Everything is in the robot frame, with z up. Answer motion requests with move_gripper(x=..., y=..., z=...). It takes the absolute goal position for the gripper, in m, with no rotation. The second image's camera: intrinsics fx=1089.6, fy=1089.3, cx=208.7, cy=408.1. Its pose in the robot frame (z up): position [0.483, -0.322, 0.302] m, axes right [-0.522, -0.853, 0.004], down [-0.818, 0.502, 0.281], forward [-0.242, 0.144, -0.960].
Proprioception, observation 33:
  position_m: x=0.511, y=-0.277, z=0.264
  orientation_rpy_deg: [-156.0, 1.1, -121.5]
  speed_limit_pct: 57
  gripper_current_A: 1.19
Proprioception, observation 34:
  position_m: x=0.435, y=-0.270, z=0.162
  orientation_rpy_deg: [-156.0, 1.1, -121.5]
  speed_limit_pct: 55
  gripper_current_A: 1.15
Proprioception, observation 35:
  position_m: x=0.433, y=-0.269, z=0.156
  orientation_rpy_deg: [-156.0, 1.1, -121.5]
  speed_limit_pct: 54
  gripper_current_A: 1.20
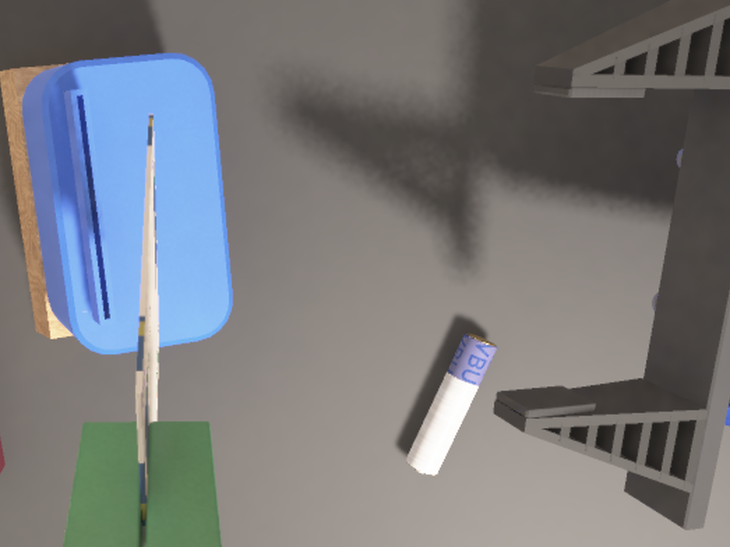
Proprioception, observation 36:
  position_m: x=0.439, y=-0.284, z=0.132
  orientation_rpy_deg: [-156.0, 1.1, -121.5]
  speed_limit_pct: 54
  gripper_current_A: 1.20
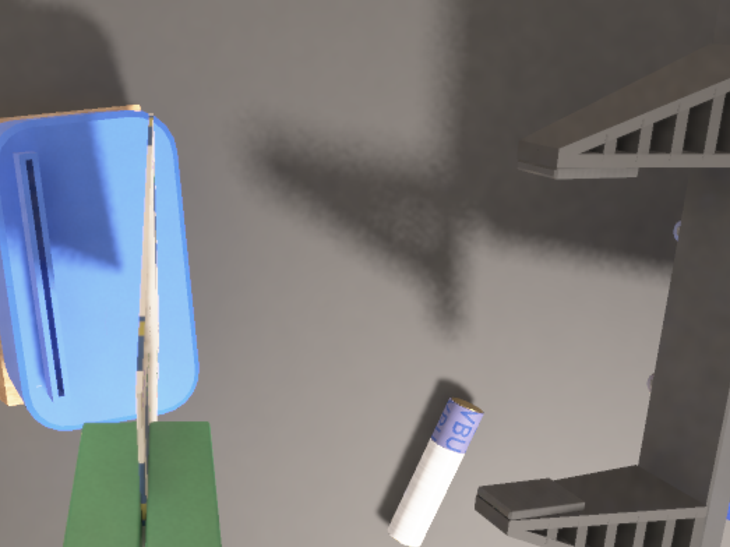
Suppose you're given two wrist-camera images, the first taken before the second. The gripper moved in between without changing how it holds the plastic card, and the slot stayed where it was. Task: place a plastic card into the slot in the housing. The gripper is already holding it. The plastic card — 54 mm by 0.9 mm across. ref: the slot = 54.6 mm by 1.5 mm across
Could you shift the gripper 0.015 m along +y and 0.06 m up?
move_gripper(x=0.439, y=-0.269, z=0.192)
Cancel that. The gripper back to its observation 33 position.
move_gripper(x=0.511, y=-0.277, z=0.264)
